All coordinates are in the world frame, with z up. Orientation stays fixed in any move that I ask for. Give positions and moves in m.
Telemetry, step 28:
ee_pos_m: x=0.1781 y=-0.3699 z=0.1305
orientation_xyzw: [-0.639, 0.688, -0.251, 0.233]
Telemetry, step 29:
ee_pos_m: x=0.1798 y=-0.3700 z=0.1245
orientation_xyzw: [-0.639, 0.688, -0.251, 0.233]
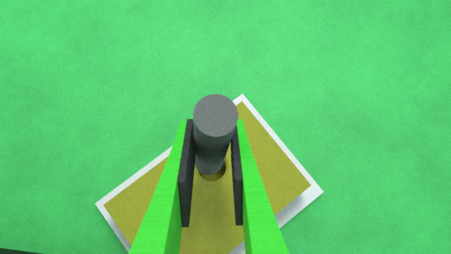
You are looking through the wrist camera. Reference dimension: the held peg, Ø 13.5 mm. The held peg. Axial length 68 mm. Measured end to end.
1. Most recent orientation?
[-0.639, 0.688, -0.251, 0.233]
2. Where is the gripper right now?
x=0.1798 y=-0.3700 z=0.1245
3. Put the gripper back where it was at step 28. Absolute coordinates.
x=0.1781 y=-0.3699 z=0.1305
